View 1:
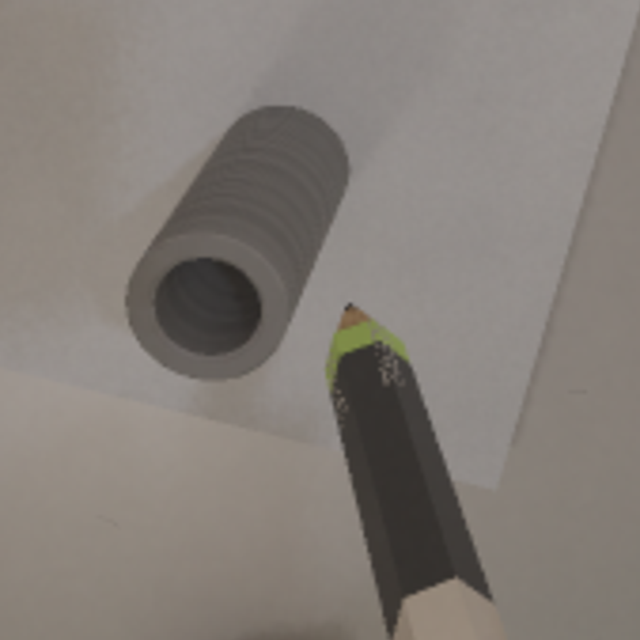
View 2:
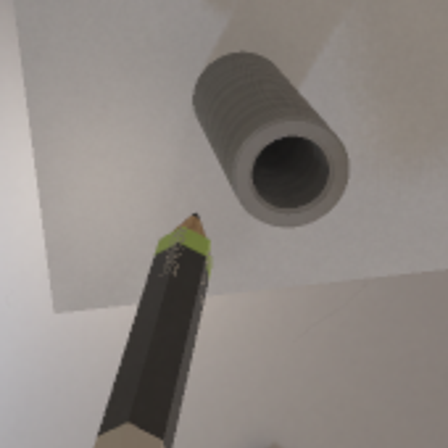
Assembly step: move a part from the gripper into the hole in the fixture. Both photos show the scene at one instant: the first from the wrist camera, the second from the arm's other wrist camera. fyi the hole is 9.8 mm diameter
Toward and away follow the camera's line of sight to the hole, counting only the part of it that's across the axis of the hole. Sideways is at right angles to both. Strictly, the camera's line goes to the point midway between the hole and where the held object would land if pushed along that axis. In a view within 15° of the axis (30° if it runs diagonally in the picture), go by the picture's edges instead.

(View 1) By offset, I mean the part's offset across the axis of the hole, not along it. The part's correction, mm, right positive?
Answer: -11.8 mm

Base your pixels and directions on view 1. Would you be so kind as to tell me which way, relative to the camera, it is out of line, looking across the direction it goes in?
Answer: Toward the camera

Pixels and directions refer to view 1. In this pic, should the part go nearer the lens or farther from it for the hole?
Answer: Farther

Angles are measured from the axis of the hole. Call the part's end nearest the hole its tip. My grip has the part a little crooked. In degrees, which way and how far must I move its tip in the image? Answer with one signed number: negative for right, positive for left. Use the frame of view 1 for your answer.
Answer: -15°

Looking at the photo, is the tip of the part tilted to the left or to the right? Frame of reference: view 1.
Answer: To the left.

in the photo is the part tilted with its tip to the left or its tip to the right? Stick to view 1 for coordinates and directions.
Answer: left
